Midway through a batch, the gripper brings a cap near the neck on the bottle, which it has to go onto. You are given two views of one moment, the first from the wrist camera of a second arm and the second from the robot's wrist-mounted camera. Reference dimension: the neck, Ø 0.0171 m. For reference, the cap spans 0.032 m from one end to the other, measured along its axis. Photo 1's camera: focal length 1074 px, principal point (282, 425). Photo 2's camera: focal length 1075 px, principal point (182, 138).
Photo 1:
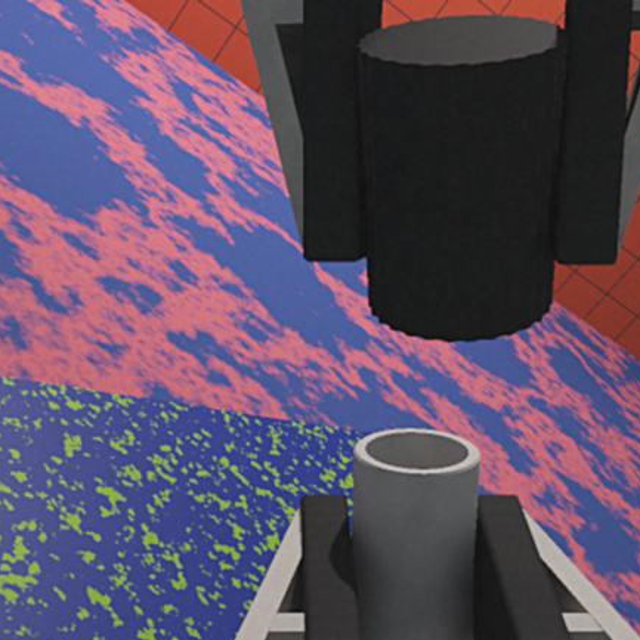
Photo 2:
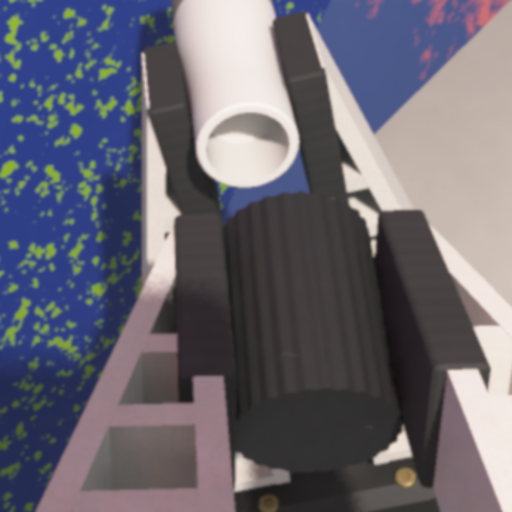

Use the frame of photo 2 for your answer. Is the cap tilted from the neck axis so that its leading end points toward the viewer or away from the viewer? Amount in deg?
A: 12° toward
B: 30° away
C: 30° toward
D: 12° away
A
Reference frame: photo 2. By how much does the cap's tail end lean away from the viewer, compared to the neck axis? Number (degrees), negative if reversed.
12
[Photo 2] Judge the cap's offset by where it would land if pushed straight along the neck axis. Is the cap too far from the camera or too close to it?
Too far from the camera, by 3 mm.
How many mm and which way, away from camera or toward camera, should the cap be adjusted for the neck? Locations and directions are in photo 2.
3 mm toward the camera.
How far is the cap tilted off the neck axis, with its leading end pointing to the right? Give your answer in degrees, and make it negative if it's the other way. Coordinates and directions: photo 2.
4
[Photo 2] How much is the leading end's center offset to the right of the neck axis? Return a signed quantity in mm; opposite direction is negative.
4
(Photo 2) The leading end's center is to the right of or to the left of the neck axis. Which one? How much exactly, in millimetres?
right, 4 mm
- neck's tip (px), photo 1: (416, 449)
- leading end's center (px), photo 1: (459, 299)
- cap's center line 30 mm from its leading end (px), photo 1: (461, 54)
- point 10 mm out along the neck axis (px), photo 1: (420, 379)
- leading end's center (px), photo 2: (293, 240)
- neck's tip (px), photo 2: (247, 147)
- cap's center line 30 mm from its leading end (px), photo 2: (314, 420)
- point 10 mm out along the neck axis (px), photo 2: (254, 182)
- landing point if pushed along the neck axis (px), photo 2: (275, 158)
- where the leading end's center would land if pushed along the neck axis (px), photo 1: (449, 459)
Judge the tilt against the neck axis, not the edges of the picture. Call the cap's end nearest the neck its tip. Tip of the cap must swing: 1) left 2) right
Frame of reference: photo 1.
1
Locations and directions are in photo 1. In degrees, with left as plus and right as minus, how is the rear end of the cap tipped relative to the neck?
+3°
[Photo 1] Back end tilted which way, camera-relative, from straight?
Toward the camera.
